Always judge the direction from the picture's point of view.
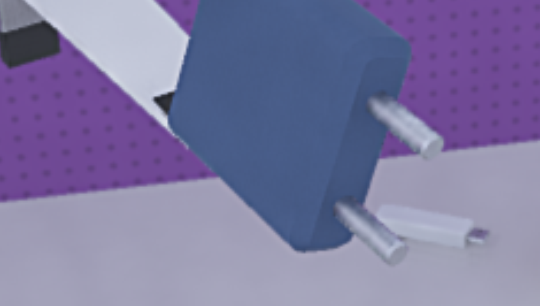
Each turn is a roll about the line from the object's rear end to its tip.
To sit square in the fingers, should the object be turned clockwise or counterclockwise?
Counterclockwise

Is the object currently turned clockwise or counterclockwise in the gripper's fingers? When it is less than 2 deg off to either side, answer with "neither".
Clockwise
